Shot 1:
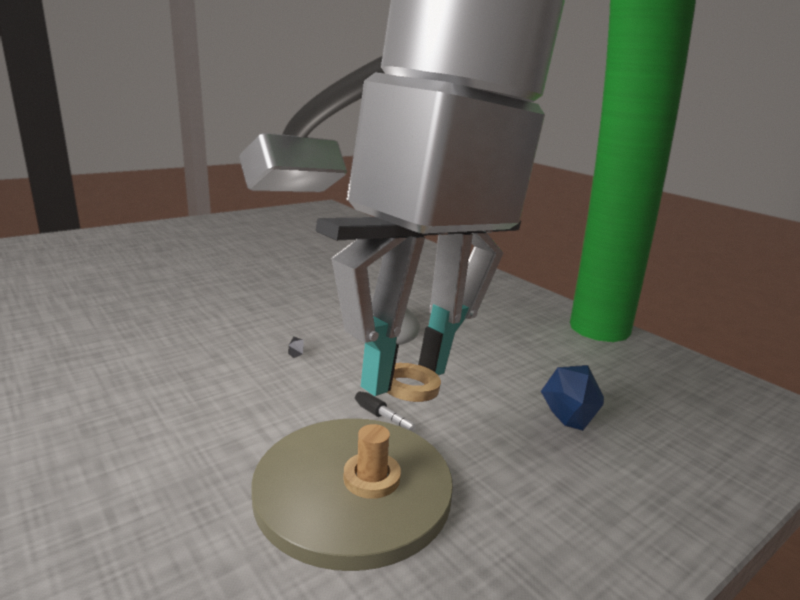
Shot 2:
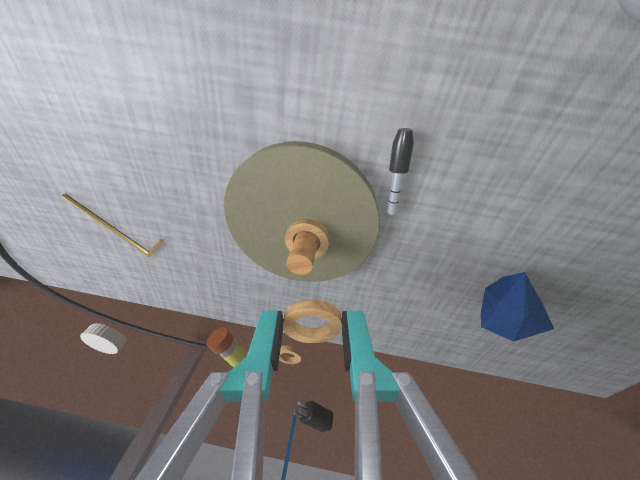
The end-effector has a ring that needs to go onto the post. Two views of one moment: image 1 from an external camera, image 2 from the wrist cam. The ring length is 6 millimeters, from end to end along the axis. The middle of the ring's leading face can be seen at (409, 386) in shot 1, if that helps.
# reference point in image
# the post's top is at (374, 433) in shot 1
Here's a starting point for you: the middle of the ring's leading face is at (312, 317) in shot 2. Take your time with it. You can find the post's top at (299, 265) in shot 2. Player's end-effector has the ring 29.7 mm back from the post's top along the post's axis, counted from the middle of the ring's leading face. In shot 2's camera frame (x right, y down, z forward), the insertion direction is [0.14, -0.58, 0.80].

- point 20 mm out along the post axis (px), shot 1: (375, 402)
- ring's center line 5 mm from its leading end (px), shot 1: (410, 378)
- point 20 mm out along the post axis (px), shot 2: (292, 288)
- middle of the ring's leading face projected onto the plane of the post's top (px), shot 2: (319, 279)
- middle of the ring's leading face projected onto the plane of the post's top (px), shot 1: (405, 433)
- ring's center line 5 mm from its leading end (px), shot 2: (312, 325)

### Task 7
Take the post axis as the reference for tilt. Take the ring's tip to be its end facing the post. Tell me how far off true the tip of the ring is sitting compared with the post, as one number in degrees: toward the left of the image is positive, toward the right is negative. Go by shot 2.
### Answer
8.0°

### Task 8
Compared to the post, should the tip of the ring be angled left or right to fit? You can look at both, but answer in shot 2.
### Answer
Right.

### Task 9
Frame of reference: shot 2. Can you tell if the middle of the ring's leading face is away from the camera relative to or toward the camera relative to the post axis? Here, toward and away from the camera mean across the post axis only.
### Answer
away

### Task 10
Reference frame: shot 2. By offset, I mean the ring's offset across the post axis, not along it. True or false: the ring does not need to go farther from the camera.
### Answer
True

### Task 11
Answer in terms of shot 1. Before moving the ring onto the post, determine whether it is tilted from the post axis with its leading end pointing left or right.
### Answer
left

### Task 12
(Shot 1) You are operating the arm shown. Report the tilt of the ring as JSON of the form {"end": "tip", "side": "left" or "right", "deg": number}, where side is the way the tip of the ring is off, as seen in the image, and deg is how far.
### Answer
{"end": "tip", "side": "left", "deg": 6.4}
